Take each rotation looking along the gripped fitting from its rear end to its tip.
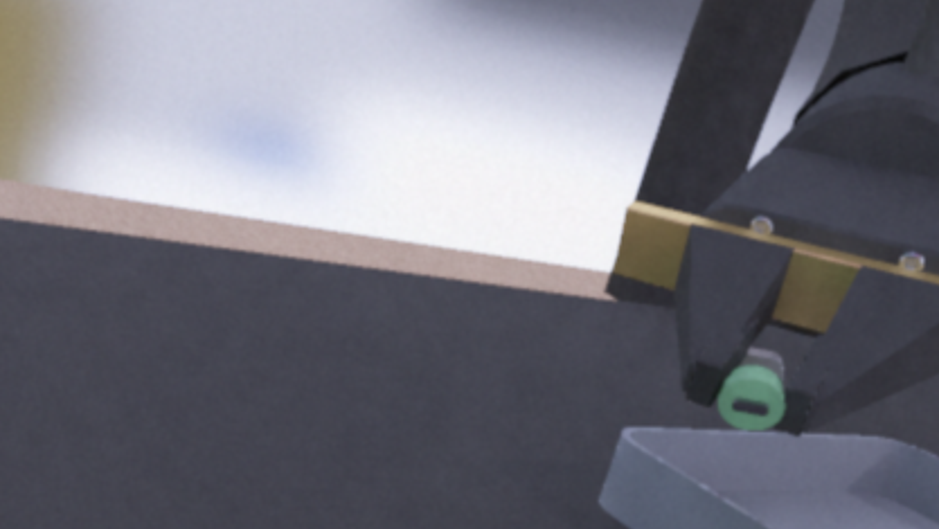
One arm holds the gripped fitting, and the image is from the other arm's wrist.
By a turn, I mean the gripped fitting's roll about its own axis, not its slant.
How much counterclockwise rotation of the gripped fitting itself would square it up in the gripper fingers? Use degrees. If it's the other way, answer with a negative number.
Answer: +6.7
